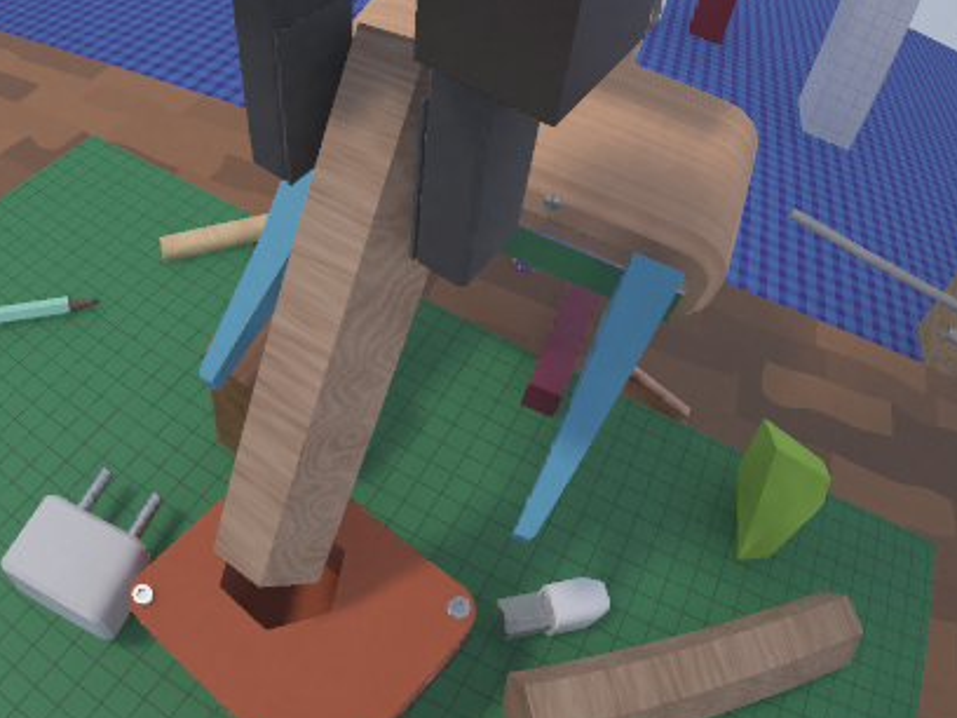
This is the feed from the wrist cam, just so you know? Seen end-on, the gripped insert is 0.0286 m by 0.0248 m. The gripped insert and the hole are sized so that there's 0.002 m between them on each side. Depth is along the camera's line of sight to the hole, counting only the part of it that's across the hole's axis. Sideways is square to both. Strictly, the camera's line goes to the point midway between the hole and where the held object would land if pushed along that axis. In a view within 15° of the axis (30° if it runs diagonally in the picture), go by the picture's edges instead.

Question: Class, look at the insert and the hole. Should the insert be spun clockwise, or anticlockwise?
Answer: clockwise

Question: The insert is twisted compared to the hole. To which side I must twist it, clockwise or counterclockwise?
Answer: Clockwise

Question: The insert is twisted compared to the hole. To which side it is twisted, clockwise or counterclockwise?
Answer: Counterclockwise

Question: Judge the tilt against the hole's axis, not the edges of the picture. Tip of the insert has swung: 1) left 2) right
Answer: 1

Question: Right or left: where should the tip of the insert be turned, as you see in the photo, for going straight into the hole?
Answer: right

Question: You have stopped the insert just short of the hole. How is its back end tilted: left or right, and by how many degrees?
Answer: Right, 27°

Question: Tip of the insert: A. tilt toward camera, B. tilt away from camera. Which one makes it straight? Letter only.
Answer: B

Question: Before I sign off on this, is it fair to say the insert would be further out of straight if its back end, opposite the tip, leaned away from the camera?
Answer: Yes

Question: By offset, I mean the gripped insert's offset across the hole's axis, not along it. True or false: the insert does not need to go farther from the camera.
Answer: True

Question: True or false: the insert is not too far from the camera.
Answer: False
